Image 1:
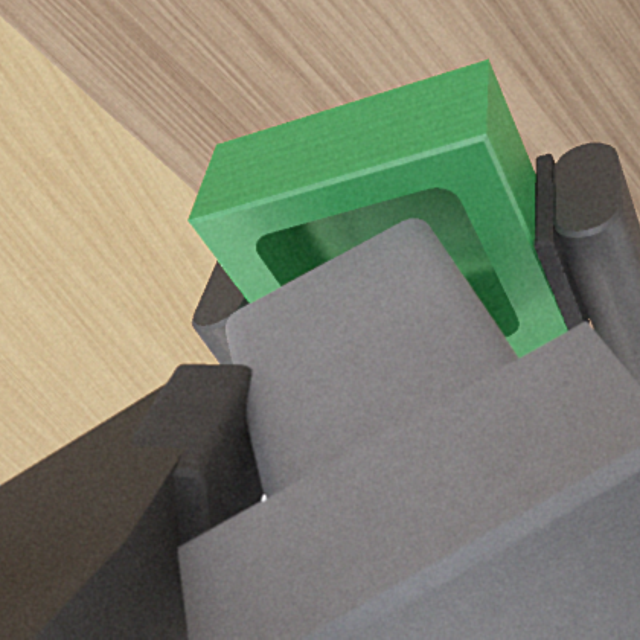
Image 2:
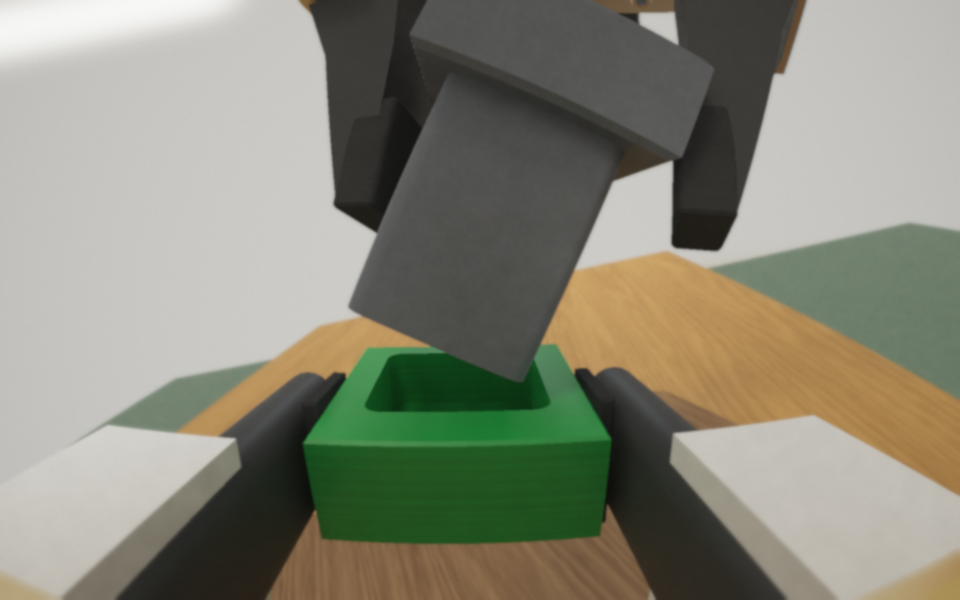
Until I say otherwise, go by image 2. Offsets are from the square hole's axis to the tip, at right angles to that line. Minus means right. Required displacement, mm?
-3 mm
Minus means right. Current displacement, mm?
3 mm
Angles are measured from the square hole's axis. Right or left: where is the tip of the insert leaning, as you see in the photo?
left
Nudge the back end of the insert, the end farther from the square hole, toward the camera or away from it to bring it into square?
Toward the camera
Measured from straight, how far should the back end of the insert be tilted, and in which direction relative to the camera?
2.4°, toward the camera
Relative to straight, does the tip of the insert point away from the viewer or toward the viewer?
toward
